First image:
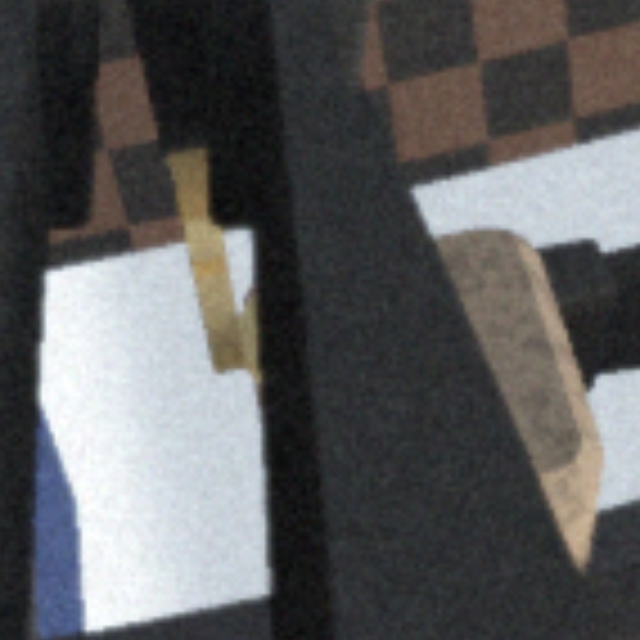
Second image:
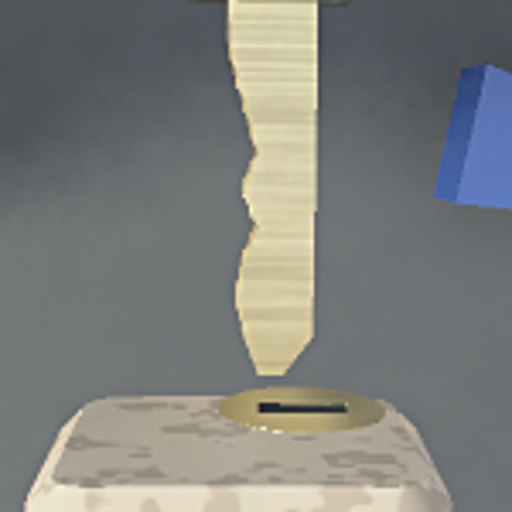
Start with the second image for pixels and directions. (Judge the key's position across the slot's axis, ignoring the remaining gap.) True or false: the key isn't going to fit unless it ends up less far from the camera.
True
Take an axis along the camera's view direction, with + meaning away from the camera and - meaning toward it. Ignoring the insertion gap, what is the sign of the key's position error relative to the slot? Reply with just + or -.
+
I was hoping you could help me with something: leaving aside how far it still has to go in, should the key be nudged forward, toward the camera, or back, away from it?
forward
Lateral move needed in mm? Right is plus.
2.5 mm
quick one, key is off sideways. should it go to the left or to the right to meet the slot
to the right
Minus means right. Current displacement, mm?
2.5 mm
